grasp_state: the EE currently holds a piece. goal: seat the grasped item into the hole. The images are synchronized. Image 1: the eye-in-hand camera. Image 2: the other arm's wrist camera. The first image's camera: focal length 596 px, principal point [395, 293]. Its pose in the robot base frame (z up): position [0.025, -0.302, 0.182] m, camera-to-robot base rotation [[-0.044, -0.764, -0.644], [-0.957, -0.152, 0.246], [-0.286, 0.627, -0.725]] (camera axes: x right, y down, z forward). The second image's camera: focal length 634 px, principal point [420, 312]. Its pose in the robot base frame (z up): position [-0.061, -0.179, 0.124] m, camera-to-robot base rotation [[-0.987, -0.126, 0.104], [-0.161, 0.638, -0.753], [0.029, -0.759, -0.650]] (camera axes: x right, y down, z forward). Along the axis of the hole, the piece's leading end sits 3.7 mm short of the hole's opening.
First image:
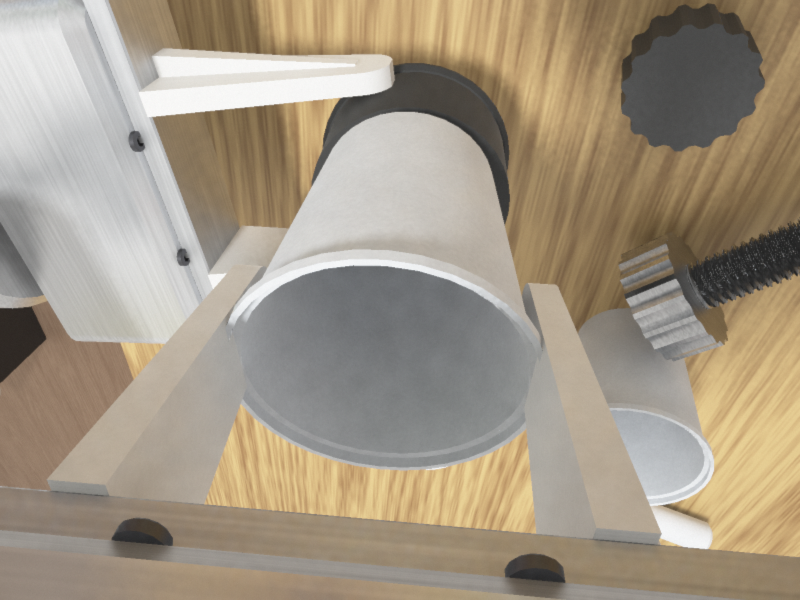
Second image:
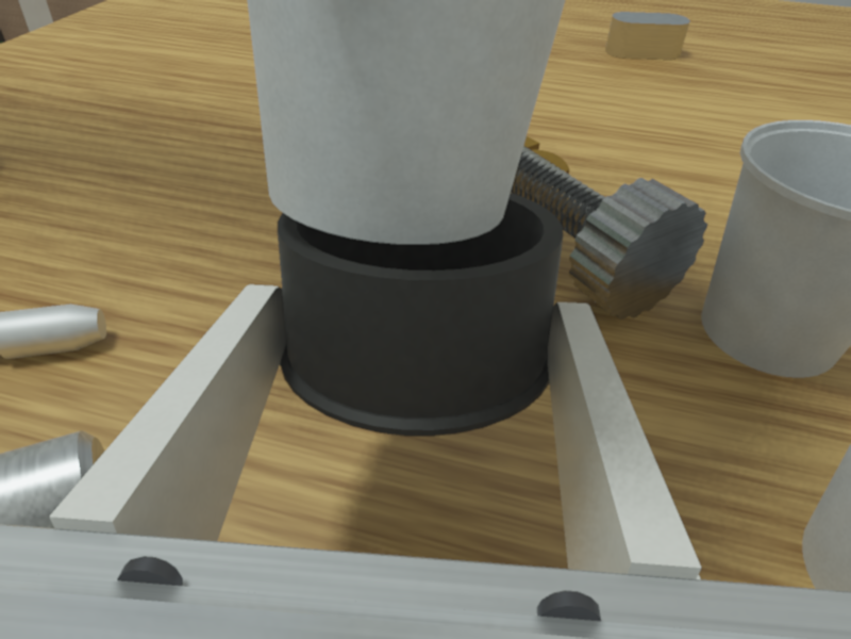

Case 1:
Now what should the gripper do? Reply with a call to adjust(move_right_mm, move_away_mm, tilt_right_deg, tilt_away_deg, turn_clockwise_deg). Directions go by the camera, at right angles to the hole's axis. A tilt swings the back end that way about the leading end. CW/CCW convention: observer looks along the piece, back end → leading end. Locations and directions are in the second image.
adjust(5.3, -0.9, -5, 2, 0)
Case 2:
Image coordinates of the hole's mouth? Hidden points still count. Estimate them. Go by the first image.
[409, 204]
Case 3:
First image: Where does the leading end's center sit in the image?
[407, 191]
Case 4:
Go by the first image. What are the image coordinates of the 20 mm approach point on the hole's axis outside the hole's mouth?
[403, 252]
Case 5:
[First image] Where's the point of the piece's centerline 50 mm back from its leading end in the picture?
[384, 363]
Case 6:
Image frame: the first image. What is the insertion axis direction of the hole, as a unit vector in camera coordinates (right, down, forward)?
[0.08, -0.62, 0.78]
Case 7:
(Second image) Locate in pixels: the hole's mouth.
[420, 220]
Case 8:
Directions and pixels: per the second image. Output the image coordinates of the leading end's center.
[388, 196]
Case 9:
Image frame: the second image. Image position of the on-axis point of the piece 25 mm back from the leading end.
[402, 29]
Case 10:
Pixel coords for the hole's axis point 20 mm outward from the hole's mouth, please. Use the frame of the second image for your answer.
[423, 92]
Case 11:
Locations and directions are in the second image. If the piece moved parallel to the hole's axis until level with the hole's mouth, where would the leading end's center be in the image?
[388, 217]
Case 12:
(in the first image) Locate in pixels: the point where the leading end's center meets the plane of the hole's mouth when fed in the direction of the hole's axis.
[408, 183]
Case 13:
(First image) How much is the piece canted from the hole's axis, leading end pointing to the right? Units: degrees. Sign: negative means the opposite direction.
0
